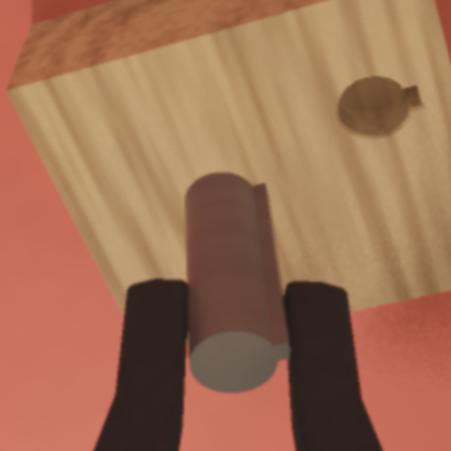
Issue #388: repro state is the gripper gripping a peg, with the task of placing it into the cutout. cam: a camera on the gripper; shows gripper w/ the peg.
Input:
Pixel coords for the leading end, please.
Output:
[220, 200]
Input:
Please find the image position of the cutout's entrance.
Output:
[374, 107]
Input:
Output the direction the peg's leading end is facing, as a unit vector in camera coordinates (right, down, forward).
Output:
[-0.03, -0.53, 0.85]
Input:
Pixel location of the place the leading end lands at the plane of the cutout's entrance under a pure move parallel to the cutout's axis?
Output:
[225, 97]
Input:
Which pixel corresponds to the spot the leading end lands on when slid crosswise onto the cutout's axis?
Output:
[394, 213]
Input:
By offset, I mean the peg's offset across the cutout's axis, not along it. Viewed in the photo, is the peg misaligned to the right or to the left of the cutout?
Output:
Left
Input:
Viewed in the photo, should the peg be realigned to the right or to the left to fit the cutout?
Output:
Right
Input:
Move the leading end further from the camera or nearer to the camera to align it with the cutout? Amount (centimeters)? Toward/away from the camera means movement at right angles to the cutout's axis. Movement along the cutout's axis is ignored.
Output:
further, 0.41 cm
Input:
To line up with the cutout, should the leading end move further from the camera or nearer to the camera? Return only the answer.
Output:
further
